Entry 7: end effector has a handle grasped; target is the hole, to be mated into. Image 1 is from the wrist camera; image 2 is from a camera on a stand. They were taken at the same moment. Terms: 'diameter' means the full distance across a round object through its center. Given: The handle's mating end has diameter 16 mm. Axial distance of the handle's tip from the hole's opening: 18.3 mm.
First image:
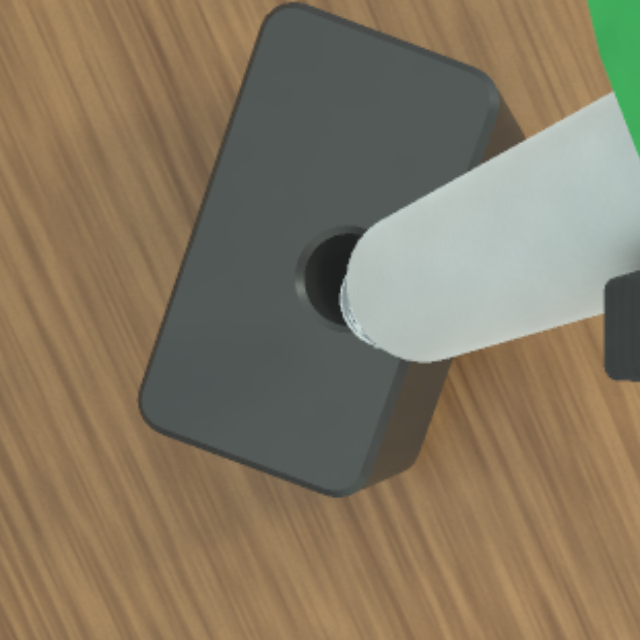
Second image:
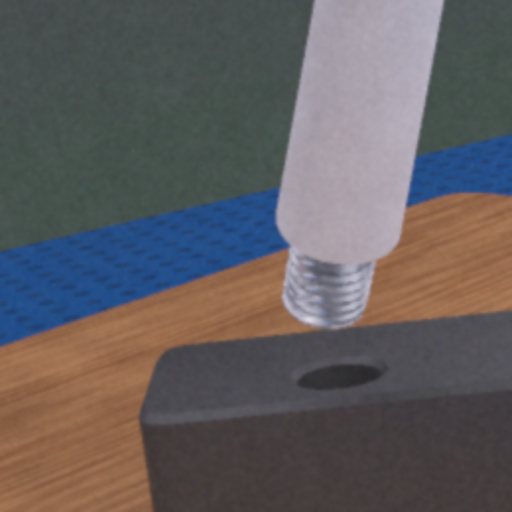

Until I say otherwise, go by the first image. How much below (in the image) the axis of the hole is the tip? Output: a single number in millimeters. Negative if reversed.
5.1
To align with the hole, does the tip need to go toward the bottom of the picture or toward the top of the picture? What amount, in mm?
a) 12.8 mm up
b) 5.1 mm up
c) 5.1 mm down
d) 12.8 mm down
b
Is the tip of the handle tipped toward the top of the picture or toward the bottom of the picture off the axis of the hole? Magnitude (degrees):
down, 4°
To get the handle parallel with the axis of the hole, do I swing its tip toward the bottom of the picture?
no
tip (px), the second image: (323, 302)
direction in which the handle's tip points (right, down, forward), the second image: [-0.10, 0.76, 0.65]
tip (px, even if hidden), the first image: (385, 302)
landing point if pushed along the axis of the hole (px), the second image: (334, 394)
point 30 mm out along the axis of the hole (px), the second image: (321, 226)
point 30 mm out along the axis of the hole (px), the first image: (292, 264)
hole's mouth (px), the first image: (347, 279)
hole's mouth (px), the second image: (338, 372)
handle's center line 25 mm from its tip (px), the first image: (432, 282)
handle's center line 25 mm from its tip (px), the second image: (342, 200)
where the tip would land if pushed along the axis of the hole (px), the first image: (410, 307)
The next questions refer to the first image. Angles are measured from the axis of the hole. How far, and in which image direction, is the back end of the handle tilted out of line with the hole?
30° to the right
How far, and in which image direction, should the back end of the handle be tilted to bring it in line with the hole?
30° to the left
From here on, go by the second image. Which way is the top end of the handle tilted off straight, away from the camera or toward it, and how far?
Toward the camera, 27 degrees
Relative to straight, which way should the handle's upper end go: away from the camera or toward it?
Its upper end should go away from the camera.
